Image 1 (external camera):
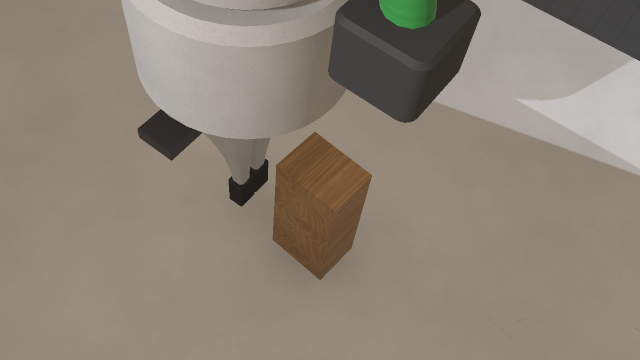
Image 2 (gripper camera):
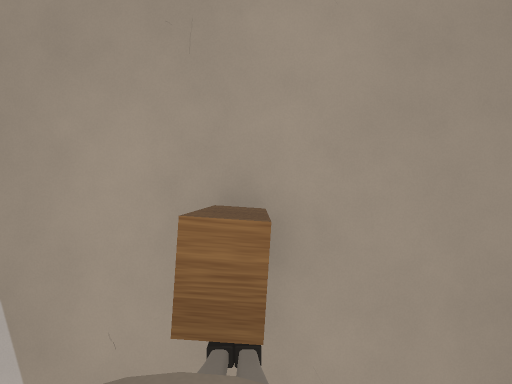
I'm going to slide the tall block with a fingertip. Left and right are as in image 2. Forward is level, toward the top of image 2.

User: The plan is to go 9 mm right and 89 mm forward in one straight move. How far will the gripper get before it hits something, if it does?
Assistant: About 18 mm
